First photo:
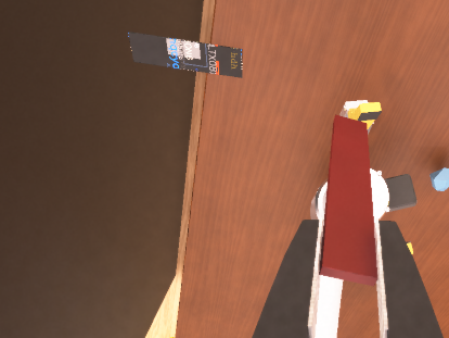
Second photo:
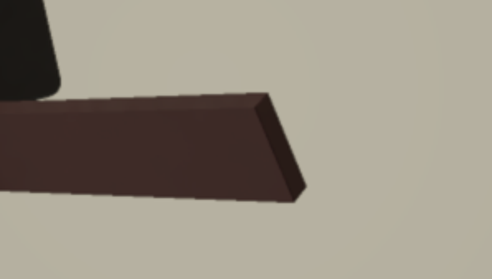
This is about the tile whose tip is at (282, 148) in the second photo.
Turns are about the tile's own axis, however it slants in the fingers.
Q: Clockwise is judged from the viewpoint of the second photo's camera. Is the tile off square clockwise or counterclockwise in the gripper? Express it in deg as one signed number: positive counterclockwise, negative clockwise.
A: 16
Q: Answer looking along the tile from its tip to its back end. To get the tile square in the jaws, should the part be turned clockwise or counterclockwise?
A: clockwise
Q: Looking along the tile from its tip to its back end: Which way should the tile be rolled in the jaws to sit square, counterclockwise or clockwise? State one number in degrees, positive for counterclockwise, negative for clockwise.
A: -16
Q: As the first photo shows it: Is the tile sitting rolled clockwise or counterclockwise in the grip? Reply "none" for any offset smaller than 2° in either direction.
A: clockwise
